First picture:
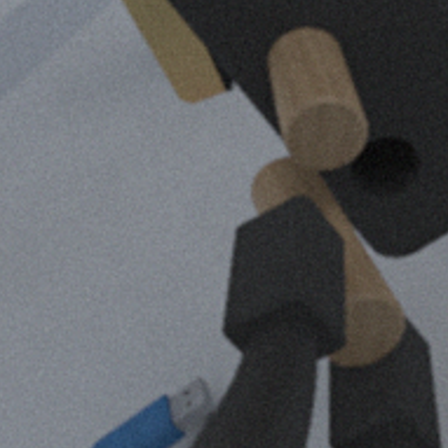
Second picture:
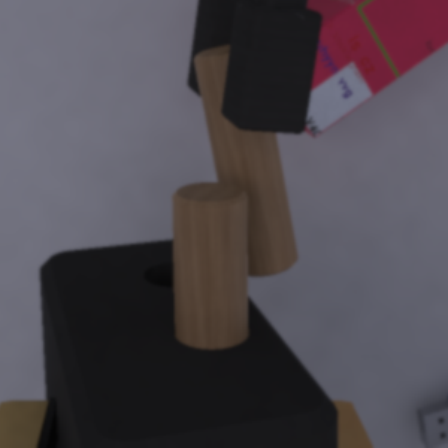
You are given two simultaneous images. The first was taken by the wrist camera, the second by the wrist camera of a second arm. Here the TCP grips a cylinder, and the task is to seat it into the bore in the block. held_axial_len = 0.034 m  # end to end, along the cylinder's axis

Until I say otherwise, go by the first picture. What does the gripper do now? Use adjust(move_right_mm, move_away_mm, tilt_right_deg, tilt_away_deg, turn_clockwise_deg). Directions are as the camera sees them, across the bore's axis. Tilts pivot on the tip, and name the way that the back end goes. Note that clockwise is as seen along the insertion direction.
adjust(14.4, 3.7, -10, 1, 0)
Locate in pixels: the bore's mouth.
(385, 167)
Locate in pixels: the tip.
(284, 186)
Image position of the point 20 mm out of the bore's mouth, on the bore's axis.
(415, 250)
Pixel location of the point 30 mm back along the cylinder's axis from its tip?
(353, 312)
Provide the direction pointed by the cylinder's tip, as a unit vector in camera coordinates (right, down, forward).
[-0.28, -0.41, 0.87]
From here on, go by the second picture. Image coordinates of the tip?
(266, 264)
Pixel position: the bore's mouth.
(175, 274)
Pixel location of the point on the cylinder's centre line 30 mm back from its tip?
(231, 74)
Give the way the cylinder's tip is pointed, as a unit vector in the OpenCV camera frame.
[0.19, 0.97, 0.16]
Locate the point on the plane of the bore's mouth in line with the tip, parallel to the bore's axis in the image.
(266, 285)
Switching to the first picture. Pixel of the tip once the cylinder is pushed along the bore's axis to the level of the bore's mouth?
(282, 173)
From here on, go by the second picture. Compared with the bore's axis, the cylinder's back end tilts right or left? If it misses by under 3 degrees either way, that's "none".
Left
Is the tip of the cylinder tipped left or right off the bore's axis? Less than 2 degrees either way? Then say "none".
Right
